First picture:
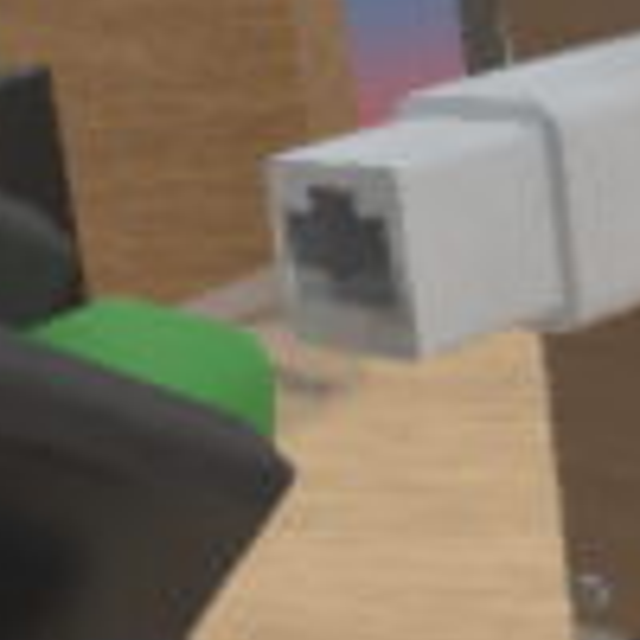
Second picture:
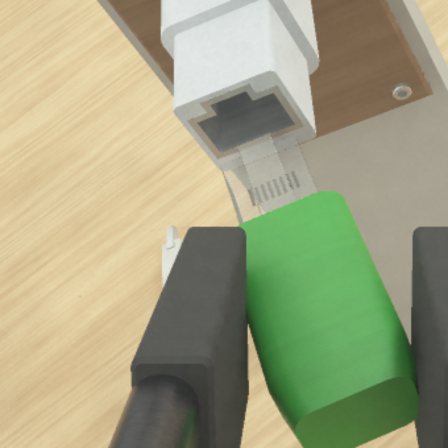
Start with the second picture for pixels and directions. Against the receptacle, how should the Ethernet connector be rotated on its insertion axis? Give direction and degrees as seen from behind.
Anticlockwise 9.6°

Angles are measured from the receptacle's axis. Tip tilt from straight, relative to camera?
5.5° away from the camera.

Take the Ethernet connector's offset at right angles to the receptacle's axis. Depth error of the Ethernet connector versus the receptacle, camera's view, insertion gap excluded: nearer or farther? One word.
farther

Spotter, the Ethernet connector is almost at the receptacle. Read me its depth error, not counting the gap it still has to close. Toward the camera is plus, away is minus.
-4.6 mm

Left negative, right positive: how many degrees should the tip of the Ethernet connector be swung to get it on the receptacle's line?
11.1°

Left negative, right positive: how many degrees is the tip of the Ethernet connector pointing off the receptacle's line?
-11.1°

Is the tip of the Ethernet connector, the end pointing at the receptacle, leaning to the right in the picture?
No

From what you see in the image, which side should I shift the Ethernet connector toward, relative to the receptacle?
The left
